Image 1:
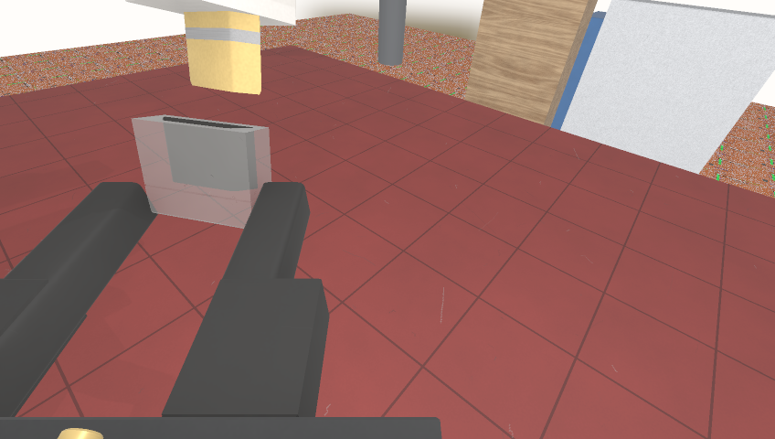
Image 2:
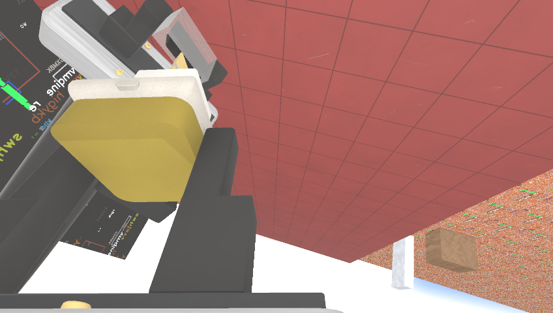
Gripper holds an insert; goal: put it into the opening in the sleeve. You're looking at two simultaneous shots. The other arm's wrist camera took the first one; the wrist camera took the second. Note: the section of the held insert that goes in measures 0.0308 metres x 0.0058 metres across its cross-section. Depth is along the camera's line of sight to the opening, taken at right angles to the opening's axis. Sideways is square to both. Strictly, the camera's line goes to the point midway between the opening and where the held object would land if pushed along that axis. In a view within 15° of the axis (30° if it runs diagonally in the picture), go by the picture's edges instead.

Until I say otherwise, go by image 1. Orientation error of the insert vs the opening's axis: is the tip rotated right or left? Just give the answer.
Left

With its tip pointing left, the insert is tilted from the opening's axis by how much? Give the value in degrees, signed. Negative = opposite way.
2

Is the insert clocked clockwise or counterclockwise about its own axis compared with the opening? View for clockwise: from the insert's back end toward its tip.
Clockwise

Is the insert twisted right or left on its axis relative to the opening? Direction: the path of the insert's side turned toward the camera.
Left

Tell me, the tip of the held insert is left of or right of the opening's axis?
Right

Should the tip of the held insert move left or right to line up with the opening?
Left
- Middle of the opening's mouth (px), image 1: (201, 123)
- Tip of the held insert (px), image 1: (220, 88)
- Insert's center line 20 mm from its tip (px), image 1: (214, 11)
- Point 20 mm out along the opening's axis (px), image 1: (192, 50)
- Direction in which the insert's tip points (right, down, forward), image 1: [-0.10, 0.93, 0.36]
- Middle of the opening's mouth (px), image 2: (181, 59)
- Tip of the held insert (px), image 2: (186, 75)
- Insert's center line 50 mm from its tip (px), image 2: (160, 134)
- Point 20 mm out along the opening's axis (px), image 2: (171, 77)
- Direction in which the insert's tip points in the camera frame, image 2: [0.00, -0.76, 0.65]
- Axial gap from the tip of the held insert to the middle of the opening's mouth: 10.2 mm
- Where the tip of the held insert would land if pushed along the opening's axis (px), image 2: (190, 67)
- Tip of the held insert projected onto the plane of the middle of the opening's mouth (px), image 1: (223, 124)
